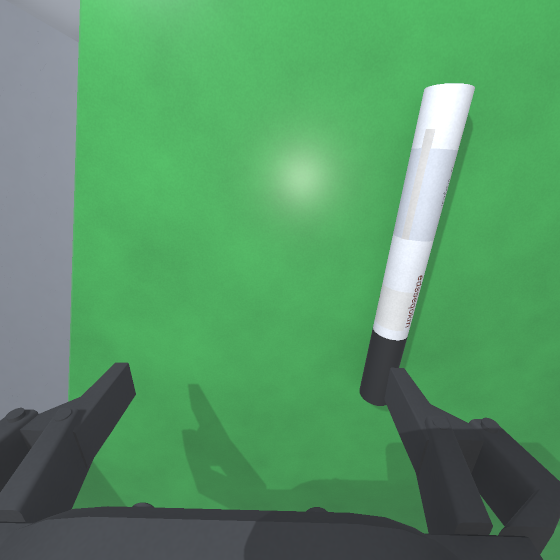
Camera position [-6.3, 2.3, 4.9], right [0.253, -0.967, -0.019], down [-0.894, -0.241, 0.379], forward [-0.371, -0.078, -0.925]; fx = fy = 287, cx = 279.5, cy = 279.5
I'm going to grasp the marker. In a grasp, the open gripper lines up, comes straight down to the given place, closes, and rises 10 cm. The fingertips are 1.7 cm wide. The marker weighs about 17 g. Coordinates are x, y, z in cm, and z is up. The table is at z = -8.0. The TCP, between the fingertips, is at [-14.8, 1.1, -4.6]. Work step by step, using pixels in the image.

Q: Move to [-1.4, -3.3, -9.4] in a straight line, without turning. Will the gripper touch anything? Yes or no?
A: Path of the gripper's tip: [259, 381] to [447, 73]
Height above the table: 3.4 cm to -1.4 cm
After 10.6 cm, a finger hits the table at [529, 143].
Answer: Yes
